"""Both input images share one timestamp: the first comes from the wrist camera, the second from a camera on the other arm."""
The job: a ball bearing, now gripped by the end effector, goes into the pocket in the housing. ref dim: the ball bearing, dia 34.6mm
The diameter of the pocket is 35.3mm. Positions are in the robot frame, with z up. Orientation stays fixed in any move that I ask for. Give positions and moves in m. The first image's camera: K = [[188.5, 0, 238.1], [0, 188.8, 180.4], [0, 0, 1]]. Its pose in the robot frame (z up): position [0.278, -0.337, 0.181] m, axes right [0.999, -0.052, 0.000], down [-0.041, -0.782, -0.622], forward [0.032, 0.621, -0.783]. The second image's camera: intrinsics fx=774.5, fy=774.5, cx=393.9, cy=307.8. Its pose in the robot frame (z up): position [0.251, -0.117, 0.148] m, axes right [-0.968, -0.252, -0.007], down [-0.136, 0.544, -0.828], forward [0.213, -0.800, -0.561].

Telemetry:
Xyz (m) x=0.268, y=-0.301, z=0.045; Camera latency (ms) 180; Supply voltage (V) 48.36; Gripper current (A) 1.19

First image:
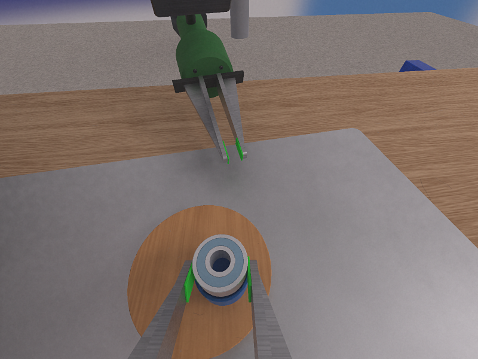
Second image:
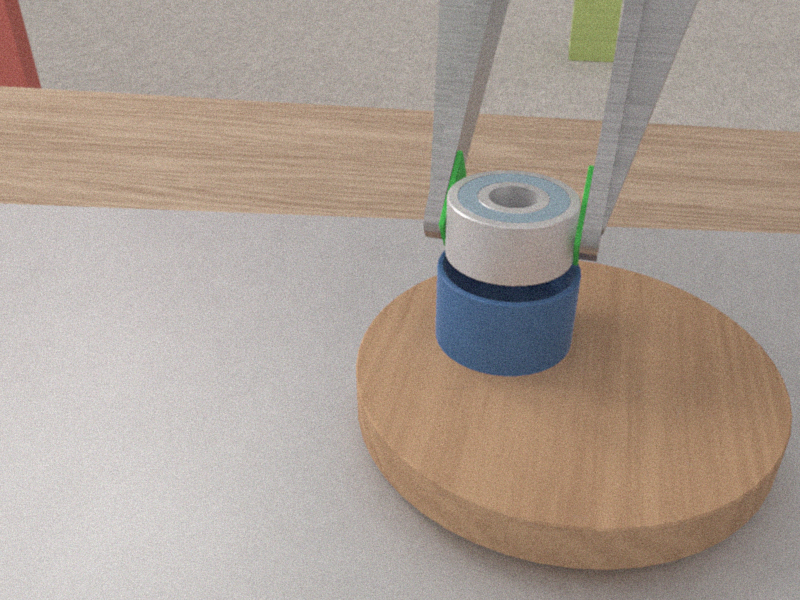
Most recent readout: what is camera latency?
180 ms

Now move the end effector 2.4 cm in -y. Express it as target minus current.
x=0.000, y=-0.024, z=0.000

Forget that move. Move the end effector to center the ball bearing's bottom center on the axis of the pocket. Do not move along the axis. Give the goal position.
x=0.268, y=-0.301, z=0.045
